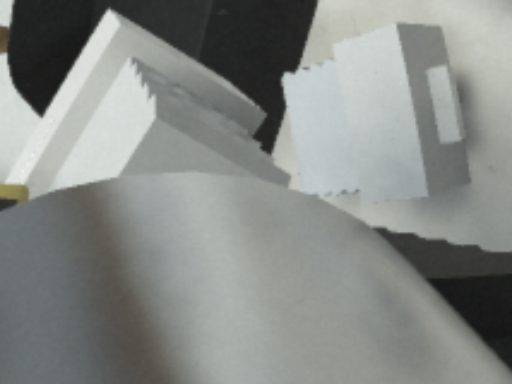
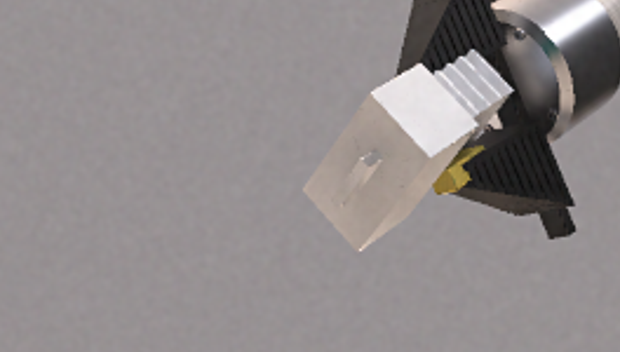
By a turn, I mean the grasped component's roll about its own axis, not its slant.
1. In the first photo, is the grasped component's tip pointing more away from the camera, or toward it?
away

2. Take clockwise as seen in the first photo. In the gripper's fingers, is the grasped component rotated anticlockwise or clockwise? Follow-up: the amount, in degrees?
clockwise, 27.9 degrees
